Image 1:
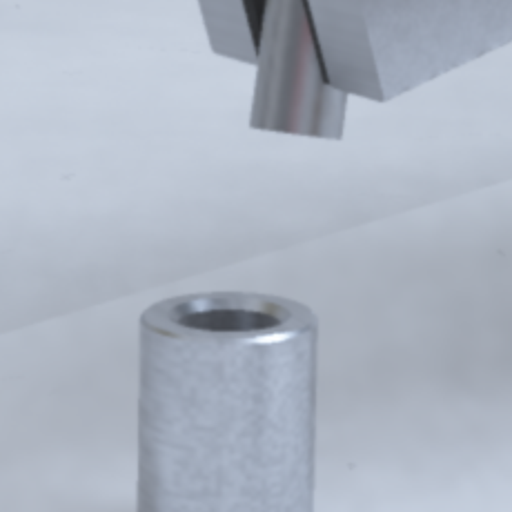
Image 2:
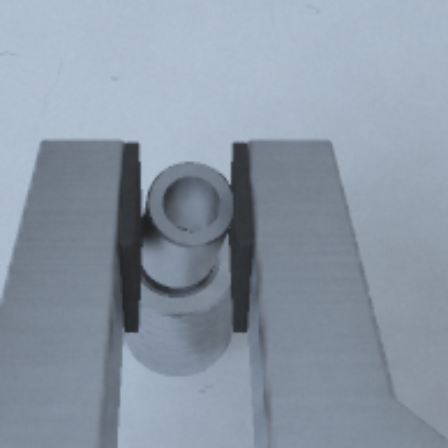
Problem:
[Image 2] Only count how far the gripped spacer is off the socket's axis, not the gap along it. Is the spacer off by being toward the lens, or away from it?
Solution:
Toward the lens, 7.8 mm.

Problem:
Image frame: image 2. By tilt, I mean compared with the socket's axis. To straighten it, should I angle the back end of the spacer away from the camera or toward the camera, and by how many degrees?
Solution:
Away from the camera, 11.6 degrees

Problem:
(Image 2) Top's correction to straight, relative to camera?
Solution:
11.6° away from the camera.

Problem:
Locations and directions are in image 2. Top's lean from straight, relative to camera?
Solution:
11.6° toward the camera.

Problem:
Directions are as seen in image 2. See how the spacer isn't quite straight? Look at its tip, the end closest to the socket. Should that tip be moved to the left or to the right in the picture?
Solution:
Right

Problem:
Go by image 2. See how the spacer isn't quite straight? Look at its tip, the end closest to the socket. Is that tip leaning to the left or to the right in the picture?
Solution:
Left

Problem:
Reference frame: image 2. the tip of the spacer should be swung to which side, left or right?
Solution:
right
